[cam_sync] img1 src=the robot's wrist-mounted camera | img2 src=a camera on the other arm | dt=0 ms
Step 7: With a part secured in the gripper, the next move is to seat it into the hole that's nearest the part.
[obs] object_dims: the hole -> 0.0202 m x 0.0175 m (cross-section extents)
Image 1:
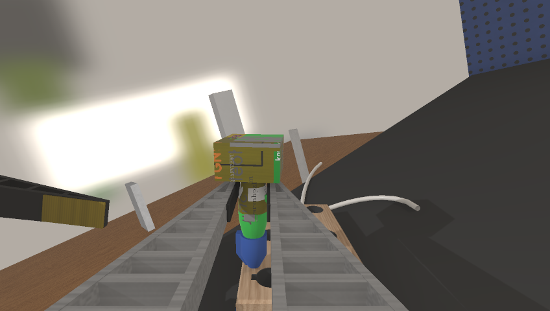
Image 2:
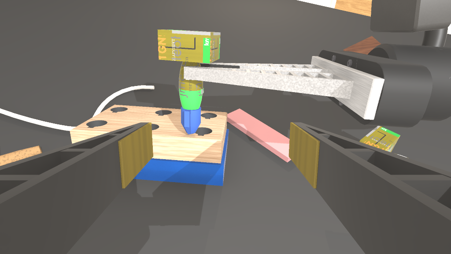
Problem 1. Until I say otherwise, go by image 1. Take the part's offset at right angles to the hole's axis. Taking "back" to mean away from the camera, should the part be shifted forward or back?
forward
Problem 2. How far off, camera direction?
9.2 mm too far from the camera.
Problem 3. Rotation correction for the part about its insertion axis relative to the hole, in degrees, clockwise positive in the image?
-6
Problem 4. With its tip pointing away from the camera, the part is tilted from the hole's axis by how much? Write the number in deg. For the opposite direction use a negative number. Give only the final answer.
0
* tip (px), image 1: (254, 264)
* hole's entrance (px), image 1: (270, 276)
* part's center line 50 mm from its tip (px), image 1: (253, 192)
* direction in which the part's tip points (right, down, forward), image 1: [0.00, 0.98, 0.18]
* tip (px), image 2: (190, 132)
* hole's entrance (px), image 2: (202, 130)
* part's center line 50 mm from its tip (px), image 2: (191, 75)
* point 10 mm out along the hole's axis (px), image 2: (202, 120)
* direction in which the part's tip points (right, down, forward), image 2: [-0.05, 0.93, 0.35]
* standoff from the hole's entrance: 2.3 mm
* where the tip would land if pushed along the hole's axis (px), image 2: (190, 134)
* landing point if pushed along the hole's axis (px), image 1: (254, 267)
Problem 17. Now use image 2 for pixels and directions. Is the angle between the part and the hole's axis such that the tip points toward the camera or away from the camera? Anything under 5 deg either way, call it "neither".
neither
